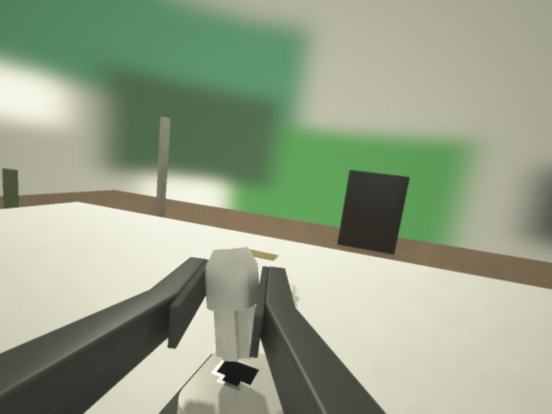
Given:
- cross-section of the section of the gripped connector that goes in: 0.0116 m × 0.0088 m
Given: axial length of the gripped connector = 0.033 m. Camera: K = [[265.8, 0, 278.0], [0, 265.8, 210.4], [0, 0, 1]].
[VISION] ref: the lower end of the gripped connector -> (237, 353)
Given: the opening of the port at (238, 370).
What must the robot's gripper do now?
Swing the gripped connector's tail end 11° right and 15° toward the camera, pivoting on its lower end. Shift the gripped connector 1 mm right and 1 mm away from the camera. Then slide it straight in.
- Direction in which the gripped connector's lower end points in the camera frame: [0.08, 0.99, -0.08]
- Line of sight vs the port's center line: 49°
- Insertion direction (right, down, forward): [-0.12, 0.98, 0.16]
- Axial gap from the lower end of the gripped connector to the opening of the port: 8 mm
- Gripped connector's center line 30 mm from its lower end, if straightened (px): (247, 263)
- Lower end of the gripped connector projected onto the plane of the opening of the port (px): (235, 374)
